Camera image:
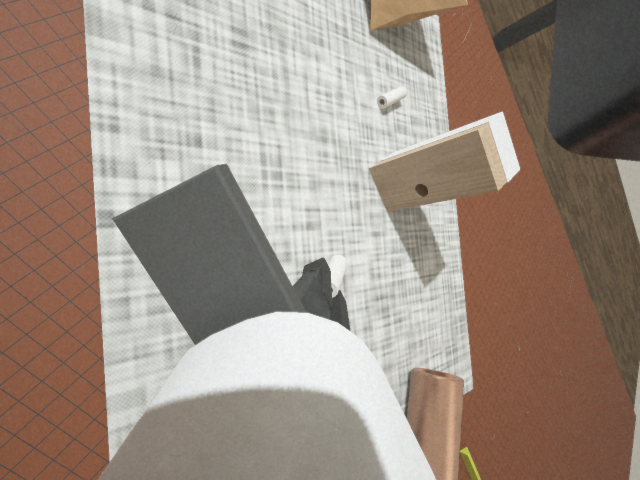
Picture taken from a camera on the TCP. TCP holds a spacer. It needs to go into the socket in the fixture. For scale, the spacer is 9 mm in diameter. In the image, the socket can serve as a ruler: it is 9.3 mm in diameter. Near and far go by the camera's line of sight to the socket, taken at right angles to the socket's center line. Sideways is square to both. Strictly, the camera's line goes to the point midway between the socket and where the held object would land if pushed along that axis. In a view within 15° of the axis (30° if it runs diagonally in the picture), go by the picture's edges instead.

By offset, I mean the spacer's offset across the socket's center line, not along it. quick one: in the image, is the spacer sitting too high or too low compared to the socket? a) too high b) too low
b
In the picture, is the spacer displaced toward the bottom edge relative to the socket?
Yes
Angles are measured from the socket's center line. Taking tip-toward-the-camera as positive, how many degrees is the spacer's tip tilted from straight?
-32.9 degrees
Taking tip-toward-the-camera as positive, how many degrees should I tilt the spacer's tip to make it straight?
32.9 degrees
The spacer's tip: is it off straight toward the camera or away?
Away, by 32.9°.
